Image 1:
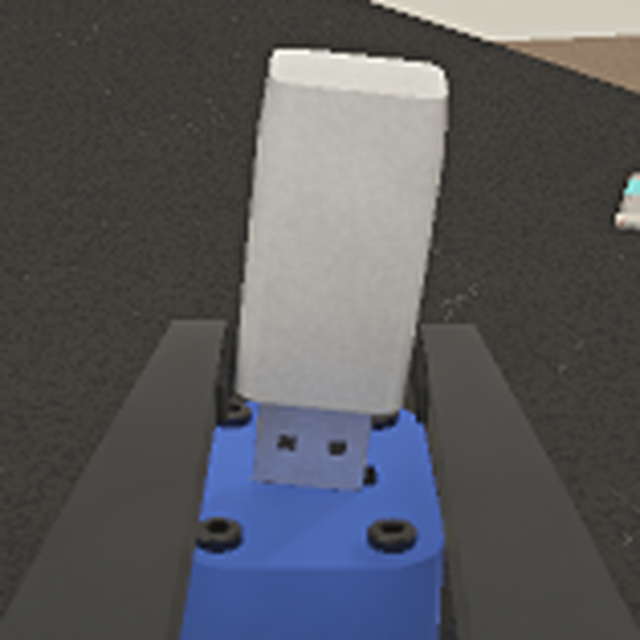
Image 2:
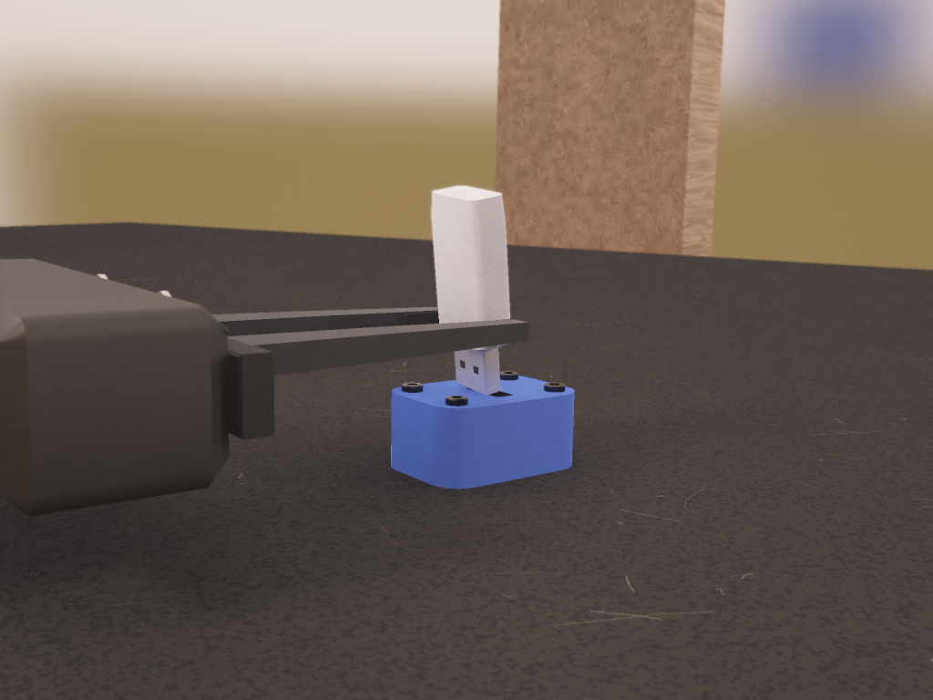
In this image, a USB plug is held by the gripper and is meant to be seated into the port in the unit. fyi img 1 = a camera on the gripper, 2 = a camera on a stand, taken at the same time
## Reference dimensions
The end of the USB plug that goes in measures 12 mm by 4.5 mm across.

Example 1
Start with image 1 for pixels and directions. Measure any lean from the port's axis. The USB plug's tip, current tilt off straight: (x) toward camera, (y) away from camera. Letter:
y
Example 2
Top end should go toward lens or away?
away
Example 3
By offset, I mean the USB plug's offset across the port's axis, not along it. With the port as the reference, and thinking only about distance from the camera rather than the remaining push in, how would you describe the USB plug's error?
Closer to the camera than the target
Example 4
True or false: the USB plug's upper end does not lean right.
false
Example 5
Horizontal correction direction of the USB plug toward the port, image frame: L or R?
R
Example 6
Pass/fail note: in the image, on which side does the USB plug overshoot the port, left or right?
Left
